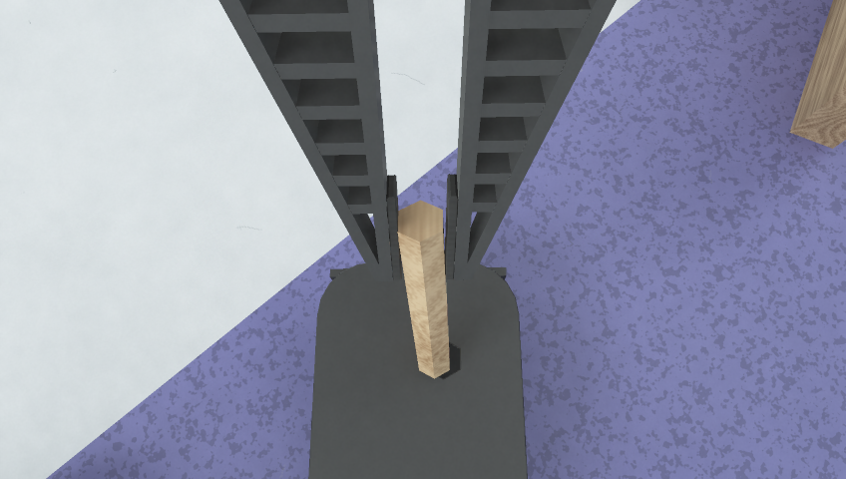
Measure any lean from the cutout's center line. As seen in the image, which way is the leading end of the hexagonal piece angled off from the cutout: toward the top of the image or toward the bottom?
bottom
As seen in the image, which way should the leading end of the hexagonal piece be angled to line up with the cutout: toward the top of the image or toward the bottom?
top
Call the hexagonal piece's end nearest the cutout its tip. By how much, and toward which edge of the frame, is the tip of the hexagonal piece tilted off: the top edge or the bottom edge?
17.5° toward the bottom edge
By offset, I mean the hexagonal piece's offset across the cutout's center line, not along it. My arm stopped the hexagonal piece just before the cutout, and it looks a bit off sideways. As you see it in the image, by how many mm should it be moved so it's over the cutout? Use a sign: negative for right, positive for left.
-2.9 mm
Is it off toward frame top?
No
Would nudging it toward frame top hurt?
No
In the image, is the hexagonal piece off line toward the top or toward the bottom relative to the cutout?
Toward the bottom
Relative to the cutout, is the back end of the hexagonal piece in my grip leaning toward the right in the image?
No
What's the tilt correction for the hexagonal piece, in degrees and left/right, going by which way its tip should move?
1.9° left
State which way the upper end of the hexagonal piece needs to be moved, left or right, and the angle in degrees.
Right, 1.9 degrees
